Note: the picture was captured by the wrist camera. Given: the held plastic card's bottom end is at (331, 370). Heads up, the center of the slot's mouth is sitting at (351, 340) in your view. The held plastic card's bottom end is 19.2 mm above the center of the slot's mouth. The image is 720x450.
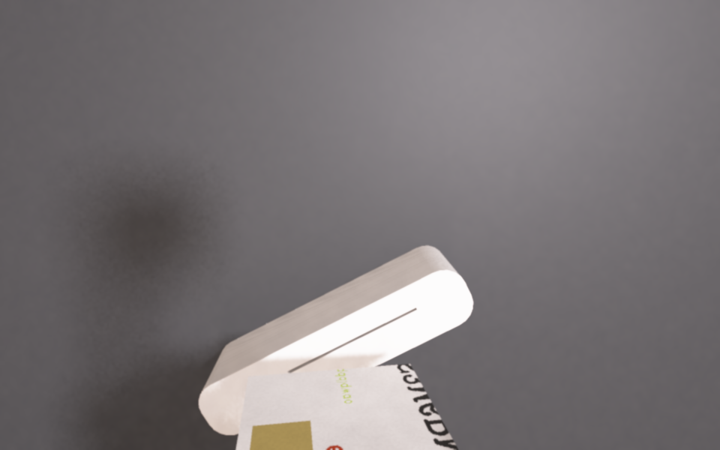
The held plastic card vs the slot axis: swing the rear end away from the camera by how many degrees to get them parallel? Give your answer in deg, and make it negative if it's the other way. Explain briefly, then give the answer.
If it were straight, the held plastic card would be seen about 29° from end-on
It's seen about 27° from end-on
Its rear end leans 29 - 27 = 2° closer to the camera, so its tip points farther from the camera
Answer: 2
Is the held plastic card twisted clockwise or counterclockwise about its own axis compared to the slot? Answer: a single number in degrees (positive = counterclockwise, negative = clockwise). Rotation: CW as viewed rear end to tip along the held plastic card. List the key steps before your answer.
Across its tip, its midline runs from (252, 377) to (405, 365)
Matched to the slot, that would run from (263, 409) to (398, 333)
So it's rolled about 27° clockwise
Answer: -27
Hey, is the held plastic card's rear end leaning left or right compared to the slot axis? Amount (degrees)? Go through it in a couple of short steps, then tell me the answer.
Tip at (331, 370)
30 mm back along its center line: (341, 422)
If it were straight, that would be at (330, 427)
The difference has a component of 11.4 px right
At about 3.7 px/mm, that's 11.4 / 3.7 = 3.1 mm
Its rear end leans asin(3.1 / 30) = 6° that way, so its tip points left
Answer: right, 6°
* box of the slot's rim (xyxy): [289, 308, 414, 372]
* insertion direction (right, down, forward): [-0.05, -0.21, 0.98]
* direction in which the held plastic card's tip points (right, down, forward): [-0.15, -0.16, 0.97]
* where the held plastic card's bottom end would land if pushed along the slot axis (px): (331, 344)
